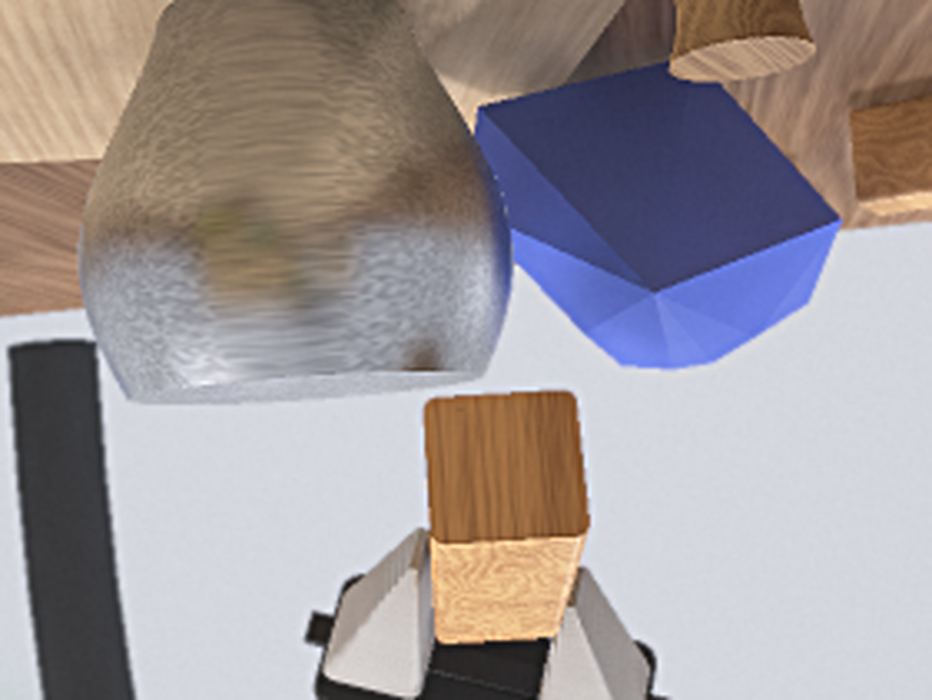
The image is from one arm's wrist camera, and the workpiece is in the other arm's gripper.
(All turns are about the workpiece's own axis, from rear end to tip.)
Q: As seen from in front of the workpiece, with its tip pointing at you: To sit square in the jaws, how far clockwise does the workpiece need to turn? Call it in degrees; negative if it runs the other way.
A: 18
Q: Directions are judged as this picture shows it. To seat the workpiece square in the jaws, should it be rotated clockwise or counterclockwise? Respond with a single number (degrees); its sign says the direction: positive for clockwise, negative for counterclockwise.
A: 18
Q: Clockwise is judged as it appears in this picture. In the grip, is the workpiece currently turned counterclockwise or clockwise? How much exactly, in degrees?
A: Counterclockwise, 18°
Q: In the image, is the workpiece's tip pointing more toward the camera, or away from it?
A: Toward
